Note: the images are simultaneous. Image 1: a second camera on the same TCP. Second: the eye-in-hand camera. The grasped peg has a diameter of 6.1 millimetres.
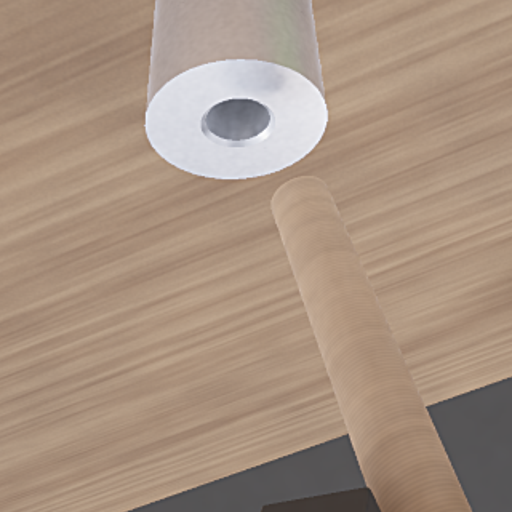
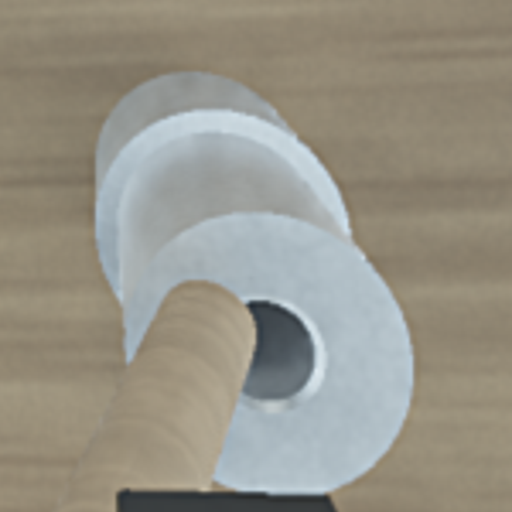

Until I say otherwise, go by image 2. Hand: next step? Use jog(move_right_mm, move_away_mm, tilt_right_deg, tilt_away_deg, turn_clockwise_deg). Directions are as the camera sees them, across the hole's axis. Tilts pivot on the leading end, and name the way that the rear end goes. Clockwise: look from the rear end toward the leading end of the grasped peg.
jog(3.2, 5.4, 15, -2, 0)
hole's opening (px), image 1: [238, 123]
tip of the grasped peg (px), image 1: [300, 199]
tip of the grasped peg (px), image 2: [206, 327]
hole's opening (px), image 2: [265, 353]
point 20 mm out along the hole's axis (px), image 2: [313, 478]
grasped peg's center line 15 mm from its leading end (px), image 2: [160, 438]
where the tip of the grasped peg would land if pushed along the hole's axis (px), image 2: [195, 286]
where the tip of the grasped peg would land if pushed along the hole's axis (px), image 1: [293, 132]
